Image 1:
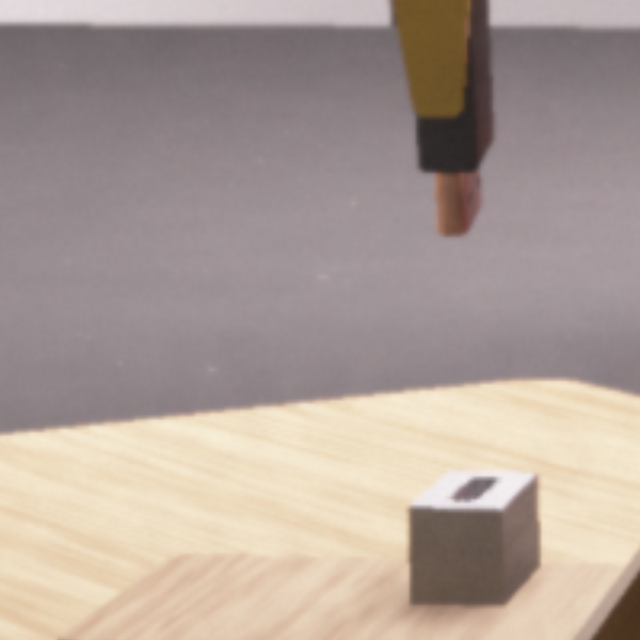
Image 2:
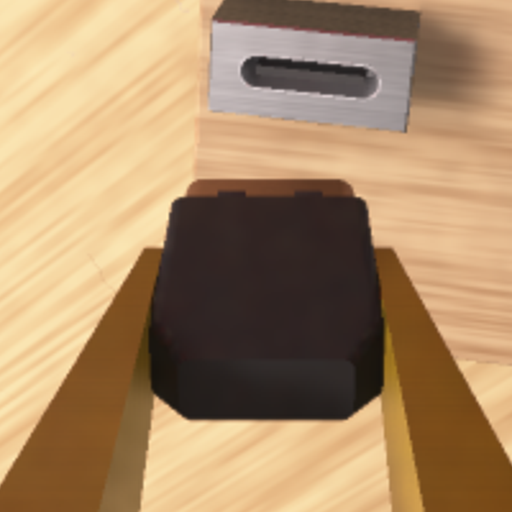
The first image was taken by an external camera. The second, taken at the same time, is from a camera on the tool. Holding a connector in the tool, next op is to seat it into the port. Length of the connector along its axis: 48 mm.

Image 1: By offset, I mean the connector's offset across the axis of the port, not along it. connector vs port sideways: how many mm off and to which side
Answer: 1.2 mm, left
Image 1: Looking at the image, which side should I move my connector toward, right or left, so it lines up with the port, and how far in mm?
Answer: Right, 1.2 mm
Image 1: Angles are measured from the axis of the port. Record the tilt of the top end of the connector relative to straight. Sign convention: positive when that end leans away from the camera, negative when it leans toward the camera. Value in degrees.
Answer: -8°
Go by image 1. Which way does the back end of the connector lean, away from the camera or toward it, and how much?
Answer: Toward the camera, 8 degrees.
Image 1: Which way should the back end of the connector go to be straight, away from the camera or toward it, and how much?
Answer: Away from the camera, 8 degrees.
